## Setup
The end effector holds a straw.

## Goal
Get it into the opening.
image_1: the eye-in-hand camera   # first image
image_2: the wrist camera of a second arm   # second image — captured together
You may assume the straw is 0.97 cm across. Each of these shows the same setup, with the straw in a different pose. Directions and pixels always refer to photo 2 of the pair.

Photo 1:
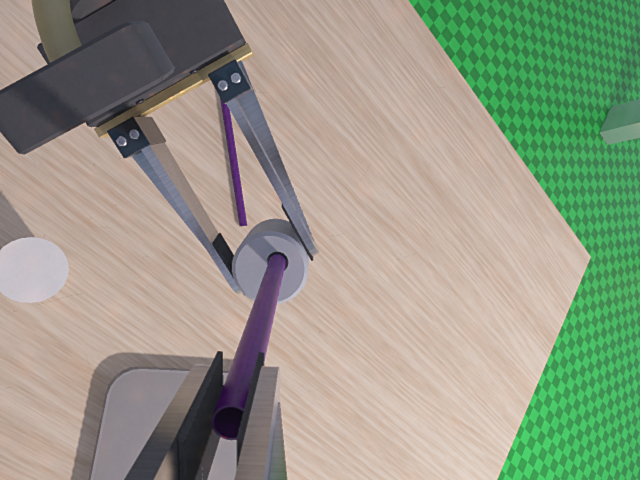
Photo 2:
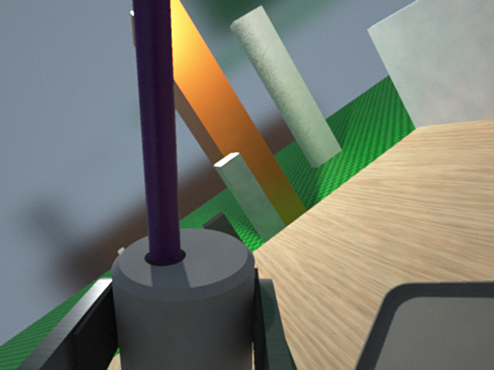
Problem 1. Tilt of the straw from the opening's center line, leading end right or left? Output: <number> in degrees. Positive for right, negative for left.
0
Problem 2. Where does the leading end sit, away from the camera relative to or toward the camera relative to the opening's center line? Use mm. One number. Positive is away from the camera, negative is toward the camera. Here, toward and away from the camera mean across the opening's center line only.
0.0

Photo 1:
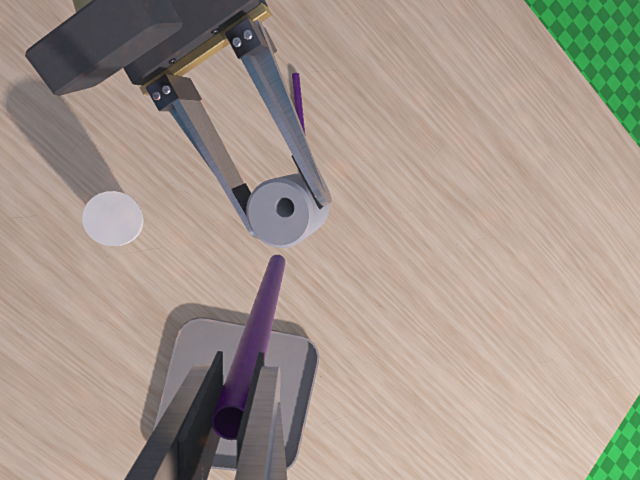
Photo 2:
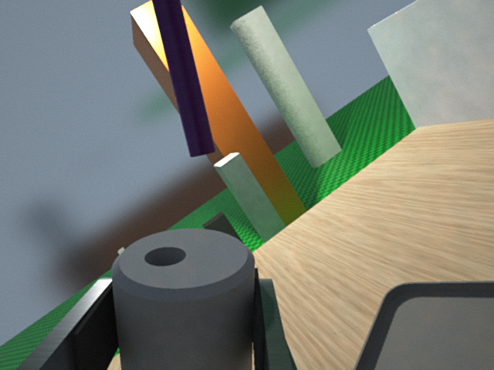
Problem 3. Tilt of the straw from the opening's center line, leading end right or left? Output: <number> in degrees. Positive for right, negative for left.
12
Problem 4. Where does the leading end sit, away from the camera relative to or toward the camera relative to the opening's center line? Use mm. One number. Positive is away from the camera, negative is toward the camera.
25.0

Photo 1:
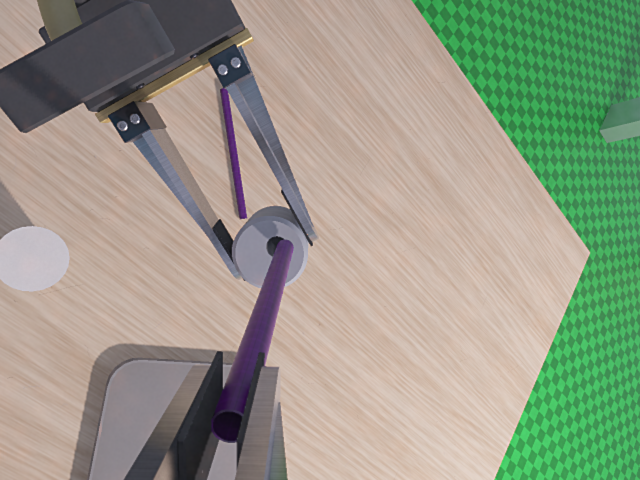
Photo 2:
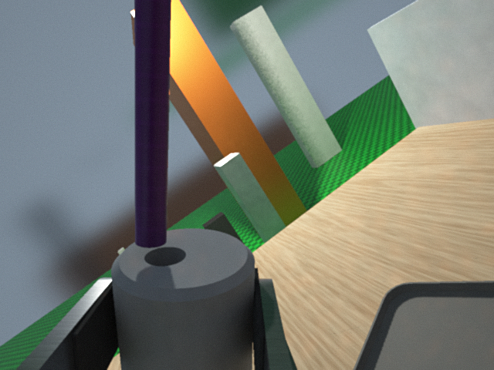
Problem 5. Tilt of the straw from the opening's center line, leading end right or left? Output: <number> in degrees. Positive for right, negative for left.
-4
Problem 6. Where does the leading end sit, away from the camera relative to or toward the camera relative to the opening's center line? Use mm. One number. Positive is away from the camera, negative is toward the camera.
3.0

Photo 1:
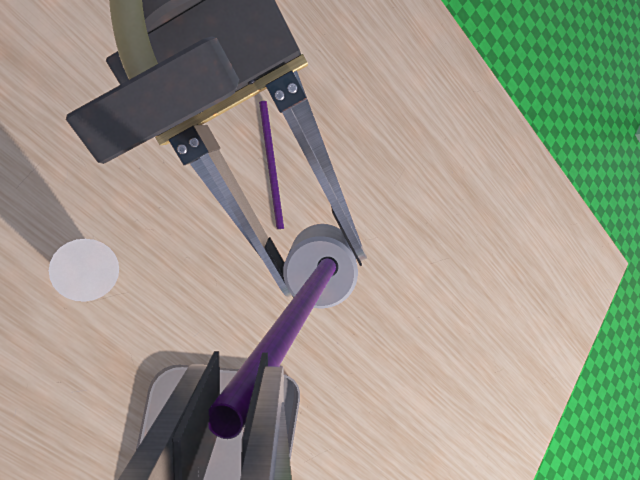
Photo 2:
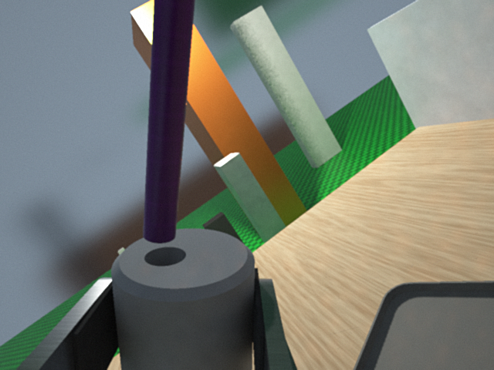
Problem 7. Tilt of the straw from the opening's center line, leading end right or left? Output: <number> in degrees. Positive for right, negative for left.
-6
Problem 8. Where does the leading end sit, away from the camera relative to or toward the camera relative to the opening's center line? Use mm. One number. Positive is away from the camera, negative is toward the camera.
-1.8
